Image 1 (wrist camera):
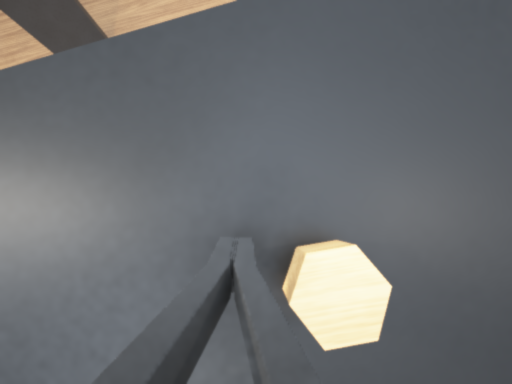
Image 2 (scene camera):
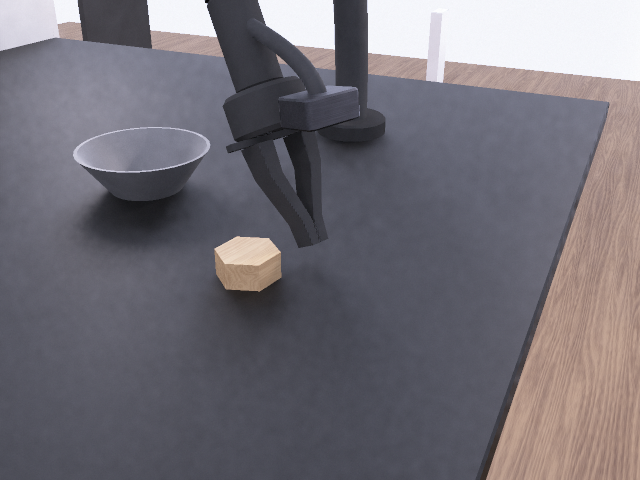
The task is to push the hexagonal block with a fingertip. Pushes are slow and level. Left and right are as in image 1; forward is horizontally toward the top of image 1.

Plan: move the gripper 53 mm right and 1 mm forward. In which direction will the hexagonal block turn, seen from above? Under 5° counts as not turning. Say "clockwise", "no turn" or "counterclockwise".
clockwise

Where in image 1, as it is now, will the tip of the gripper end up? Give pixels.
[328, 251]

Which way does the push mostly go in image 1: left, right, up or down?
right

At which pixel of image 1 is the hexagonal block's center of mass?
[331, 287]

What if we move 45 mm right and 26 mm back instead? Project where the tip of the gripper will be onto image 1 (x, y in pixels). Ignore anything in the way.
[316, 301]
